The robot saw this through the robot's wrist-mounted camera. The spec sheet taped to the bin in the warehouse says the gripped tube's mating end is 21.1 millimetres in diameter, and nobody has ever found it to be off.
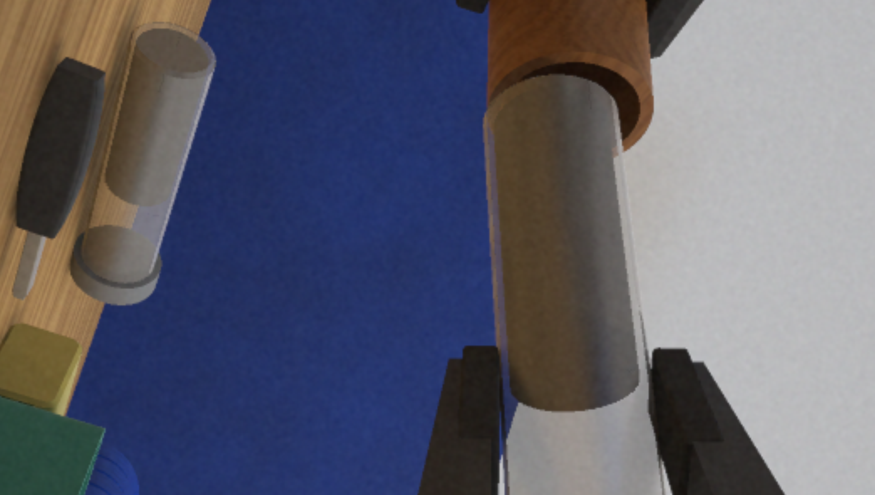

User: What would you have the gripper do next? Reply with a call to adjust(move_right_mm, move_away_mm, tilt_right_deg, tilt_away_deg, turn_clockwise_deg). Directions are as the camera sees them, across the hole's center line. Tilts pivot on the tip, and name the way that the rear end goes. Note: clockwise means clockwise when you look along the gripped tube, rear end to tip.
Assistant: adjust(3.2, 3.1, -3, -3, 0)
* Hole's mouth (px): (569, 113)
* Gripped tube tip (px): (549, 116)
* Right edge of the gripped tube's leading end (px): (610, 111)
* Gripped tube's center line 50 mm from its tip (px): (576, 406)
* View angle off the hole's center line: 48 degrees
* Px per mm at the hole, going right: 6.3
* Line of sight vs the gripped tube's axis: 51 degrees
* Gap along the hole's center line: 3.2 mm
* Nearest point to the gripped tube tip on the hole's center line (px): (570, 129)
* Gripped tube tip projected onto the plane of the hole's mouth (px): (549, 101)
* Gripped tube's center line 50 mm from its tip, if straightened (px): (555, 399)
